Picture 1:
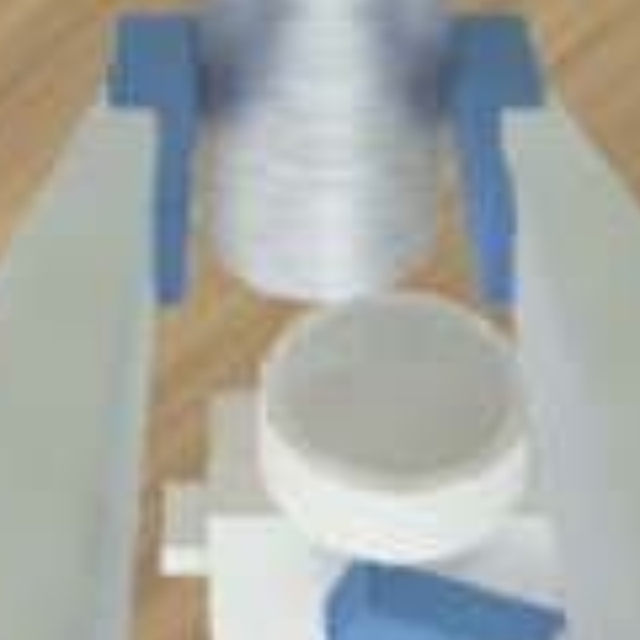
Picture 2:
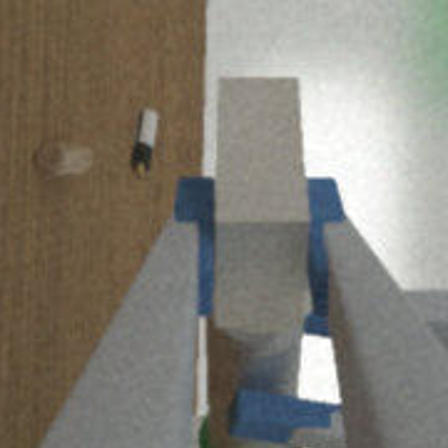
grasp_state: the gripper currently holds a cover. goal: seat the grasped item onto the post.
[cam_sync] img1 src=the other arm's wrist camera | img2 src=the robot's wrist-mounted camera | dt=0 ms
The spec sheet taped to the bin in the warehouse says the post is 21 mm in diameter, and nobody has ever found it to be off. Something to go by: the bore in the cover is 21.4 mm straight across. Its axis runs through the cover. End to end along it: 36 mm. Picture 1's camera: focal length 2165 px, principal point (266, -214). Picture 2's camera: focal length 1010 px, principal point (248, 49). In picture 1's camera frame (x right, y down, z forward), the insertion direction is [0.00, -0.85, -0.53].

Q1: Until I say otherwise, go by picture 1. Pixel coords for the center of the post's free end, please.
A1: (320, 231)
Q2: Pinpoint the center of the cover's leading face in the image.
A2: (396, 385)
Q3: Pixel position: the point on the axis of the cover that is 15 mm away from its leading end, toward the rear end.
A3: (391, 494)
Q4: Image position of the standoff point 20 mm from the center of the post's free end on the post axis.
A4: (317, 390)
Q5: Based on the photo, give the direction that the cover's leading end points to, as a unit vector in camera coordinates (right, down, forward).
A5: [0.00, -0.85, -0.53]
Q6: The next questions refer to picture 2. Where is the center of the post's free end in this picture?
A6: (255, 308)
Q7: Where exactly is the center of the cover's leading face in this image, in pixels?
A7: (256, 277)
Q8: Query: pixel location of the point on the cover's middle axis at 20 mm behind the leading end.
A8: (258, 207)
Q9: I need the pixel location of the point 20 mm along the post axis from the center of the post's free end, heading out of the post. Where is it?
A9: (256, 245)
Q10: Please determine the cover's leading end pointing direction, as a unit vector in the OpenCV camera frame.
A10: [-0.01, 0.77, 0.63]
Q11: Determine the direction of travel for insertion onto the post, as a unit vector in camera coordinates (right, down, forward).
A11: [-0.01, 0.77, 0.63]
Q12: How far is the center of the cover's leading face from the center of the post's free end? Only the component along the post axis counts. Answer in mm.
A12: 19.5 mm
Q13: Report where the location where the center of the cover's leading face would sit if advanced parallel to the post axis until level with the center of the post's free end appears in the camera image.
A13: (254, 338)
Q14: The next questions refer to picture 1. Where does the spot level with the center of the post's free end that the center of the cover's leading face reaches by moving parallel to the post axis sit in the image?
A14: (403, 230)
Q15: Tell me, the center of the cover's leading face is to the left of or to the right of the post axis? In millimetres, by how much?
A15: 7.3 mm right
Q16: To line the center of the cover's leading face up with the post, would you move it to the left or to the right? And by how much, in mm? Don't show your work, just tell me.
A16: 7.3 mm left
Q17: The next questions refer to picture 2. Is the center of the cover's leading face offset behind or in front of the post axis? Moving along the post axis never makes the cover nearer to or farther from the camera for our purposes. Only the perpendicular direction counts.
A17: In front
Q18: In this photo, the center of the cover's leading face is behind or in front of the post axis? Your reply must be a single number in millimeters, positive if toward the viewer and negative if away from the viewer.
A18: 7.3
